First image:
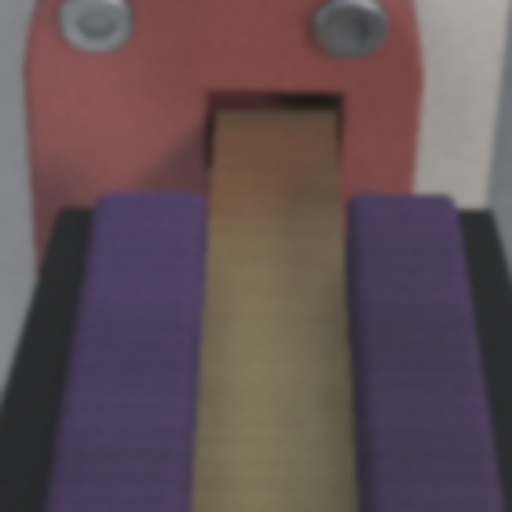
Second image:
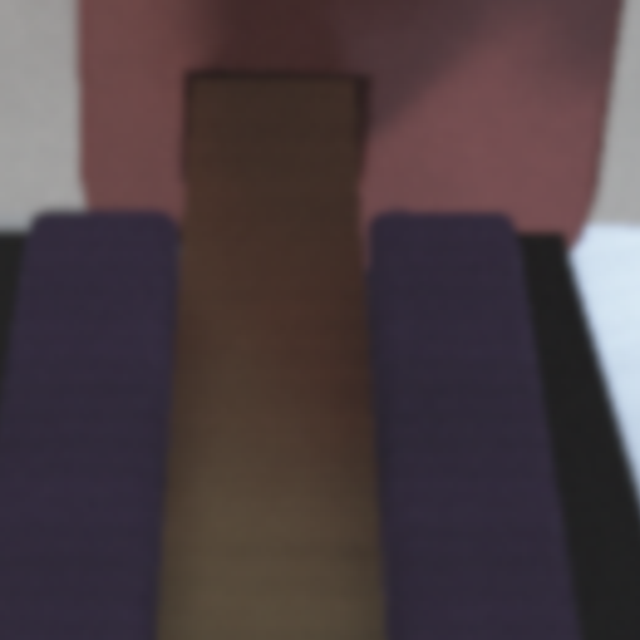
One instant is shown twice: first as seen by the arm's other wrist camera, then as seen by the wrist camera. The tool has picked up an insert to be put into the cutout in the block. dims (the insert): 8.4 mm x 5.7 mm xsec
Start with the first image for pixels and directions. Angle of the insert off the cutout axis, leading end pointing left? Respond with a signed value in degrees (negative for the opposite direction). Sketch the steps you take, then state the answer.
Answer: Leading end at (275, 142)
30 mm back along its center line: (274, 479)
If it were straight, that would be at (274, 476)
The difference has a component of 0.1 px left
At about 18.55 px/mm, that's 0.1 / 18.55 = 0.0 mm
Its back end leans asin(0.0 / 30) = 0° that way
=> 0
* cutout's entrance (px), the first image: (273, 133)
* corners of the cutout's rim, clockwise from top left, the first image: (206, 91), (343, 94), (338, 173), (206, 170)
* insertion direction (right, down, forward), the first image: [-0.01, -0.50, 0.87]
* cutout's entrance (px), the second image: (275, 128)
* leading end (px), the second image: (272, 119)
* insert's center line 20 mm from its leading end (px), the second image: (272, 391)
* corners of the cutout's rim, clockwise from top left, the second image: (185, 72), (369, 76), (362, 182), (184, 178)
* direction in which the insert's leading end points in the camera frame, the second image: [-0.01, -0.50, 0.86]
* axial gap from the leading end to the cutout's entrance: 0.2 mm
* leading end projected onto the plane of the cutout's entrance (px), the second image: (272, 117)
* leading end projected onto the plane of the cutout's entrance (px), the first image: (275, 140)
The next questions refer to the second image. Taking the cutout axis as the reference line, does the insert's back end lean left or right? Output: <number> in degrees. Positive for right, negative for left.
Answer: 0
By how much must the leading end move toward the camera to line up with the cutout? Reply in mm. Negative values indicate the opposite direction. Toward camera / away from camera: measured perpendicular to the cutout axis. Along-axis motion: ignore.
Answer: -0.7
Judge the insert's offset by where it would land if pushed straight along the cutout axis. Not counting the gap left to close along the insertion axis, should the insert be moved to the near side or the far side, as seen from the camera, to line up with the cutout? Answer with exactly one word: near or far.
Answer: far
